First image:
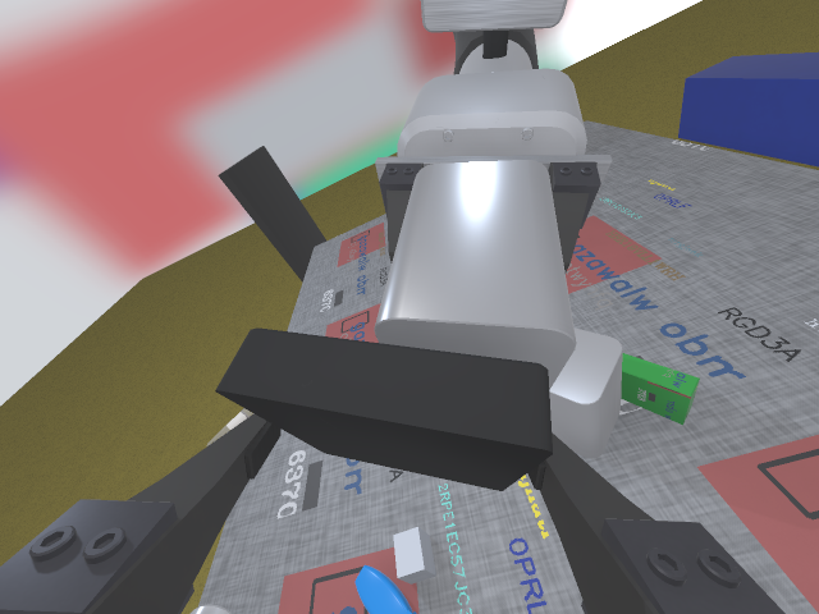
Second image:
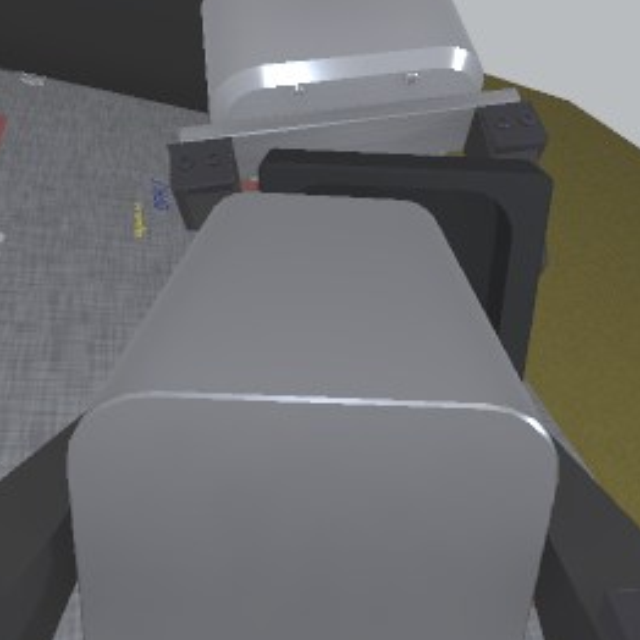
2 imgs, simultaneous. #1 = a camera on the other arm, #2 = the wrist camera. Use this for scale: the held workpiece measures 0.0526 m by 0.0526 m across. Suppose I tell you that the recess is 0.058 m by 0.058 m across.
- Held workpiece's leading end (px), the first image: [467, 368]
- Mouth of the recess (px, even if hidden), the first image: [409, 394]
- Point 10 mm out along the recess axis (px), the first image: [415, 365]
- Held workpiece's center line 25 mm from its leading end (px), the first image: [471, 304]
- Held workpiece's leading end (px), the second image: [320, 302]
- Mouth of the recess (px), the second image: [388, 297]
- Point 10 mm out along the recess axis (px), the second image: [391, 316]
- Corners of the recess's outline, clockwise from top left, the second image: [274, 181], [518, 192], [489, 400], [273, 391]
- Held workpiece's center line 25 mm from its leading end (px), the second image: [318, 362]
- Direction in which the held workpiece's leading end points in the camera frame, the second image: [-0.03, -0.30, 0.95]
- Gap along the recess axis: 10.0 mm
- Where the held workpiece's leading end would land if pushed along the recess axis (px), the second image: [322, 284]
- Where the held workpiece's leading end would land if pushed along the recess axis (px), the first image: [464, 400]
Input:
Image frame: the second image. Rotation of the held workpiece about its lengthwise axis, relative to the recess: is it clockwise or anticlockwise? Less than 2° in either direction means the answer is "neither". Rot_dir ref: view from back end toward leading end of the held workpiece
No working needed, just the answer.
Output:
neither
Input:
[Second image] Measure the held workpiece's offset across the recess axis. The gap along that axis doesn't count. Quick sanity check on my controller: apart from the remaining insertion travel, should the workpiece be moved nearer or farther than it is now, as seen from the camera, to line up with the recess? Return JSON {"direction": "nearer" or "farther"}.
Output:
{"direction": "farther"}
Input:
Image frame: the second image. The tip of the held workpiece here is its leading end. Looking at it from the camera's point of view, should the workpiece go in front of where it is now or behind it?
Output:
behind
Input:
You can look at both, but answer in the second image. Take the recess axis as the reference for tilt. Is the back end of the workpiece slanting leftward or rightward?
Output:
It slants rightward.
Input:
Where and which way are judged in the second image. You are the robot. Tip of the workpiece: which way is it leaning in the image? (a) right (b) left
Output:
b
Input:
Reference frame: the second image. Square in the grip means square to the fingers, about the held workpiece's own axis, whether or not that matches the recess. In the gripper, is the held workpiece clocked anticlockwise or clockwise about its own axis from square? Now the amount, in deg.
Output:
1° clockwise
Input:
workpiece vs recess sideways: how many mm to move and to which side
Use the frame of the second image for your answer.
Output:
16.6 mm, right
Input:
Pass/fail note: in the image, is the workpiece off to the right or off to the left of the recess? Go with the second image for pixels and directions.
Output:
Off to the left
